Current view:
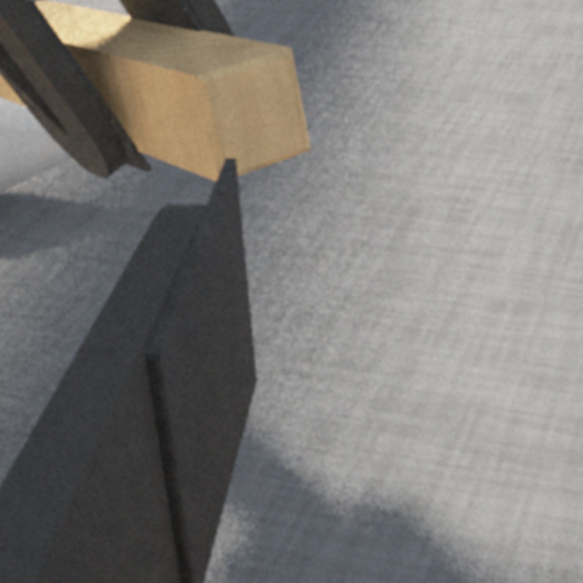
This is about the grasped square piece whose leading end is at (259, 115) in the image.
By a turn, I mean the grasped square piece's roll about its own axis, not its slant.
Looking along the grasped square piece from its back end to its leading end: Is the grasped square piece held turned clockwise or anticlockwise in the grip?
anticlockwise

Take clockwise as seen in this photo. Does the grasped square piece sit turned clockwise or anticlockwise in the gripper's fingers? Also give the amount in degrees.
clockwise, 20 deg
